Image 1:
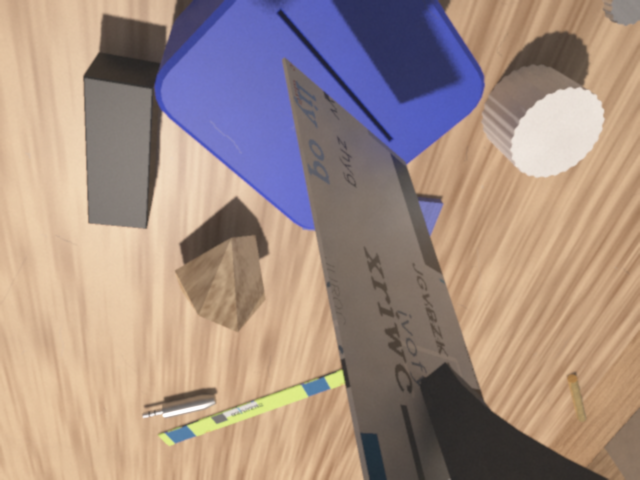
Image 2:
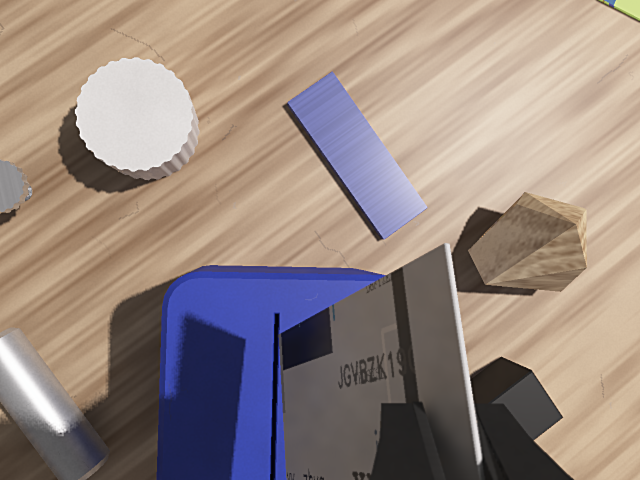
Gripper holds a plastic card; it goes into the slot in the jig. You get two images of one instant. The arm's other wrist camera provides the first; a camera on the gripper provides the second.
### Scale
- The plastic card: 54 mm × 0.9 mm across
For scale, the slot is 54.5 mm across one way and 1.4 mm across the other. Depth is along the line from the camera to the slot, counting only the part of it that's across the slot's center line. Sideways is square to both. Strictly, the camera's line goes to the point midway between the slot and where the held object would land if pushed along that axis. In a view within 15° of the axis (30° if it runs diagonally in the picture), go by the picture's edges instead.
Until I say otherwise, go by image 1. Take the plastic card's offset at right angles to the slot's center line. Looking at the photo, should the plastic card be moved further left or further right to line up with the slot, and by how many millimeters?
Further right, 1.9 mm

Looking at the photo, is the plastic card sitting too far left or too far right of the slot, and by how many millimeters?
Too far left, 1.9 mm

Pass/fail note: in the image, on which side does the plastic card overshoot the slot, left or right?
Left

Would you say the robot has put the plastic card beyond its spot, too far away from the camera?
No

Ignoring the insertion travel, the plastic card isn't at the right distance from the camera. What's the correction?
Move it farther from the camera.

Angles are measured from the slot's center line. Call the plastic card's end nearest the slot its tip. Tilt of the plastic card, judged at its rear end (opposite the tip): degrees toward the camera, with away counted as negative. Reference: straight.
-20.3°

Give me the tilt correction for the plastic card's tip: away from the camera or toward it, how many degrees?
Away from the camera, 20.3°
